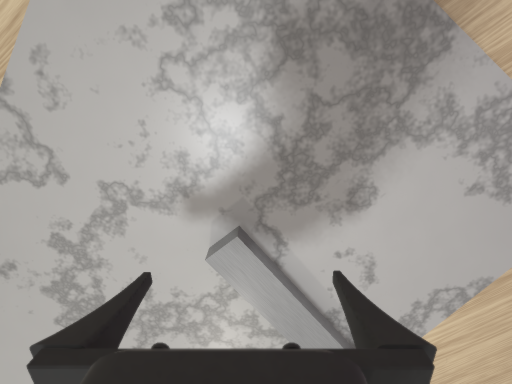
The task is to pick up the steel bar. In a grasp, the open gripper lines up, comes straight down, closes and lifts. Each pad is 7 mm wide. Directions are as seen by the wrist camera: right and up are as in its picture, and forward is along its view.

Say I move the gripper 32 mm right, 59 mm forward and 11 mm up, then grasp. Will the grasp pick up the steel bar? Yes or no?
No

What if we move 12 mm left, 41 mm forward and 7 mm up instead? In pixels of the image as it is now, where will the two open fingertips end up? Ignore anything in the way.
(159, 243) and (293, 242)

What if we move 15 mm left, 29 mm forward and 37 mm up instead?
(146, 195) and (290, 193)
